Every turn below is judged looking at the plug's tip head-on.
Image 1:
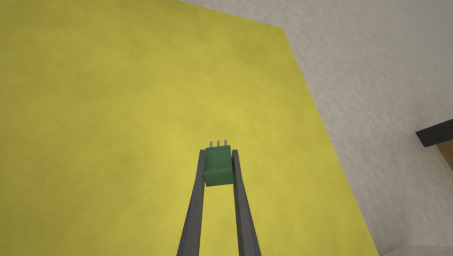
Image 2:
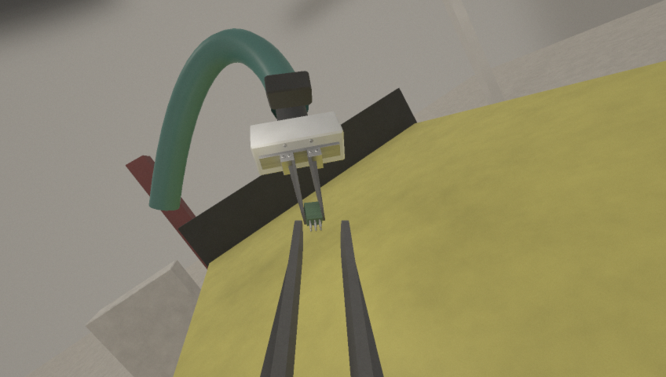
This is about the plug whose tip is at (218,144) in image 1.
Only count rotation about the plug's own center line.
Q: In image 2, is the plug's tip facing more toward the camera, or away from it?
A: Toward
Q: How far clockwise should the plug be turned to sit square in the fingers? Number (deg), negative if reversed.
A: -8
